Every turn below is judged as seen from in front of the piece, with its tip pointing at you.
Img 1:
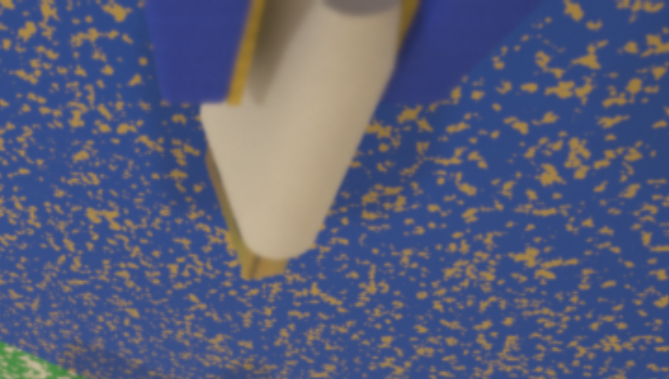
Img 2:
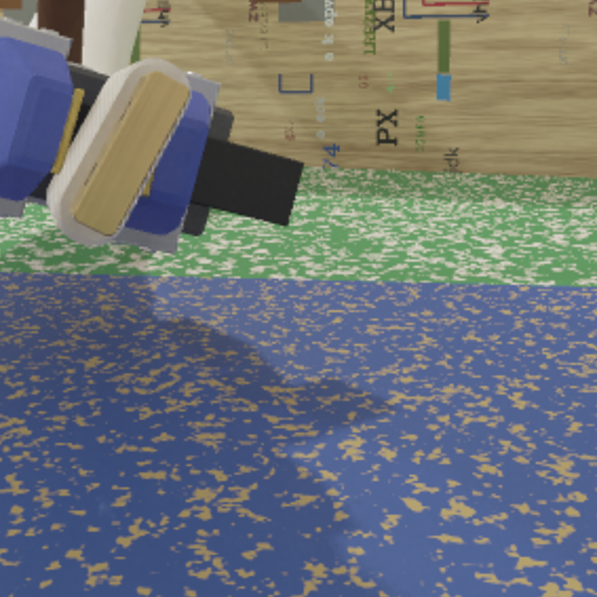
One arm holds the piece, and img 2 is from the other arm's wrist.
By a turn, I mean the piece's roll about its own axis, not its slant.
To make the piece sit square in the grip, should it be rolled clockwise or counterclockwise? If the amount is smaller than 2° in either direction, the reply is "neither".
counterclockwise
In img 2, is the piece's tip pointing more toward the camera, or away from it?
toward
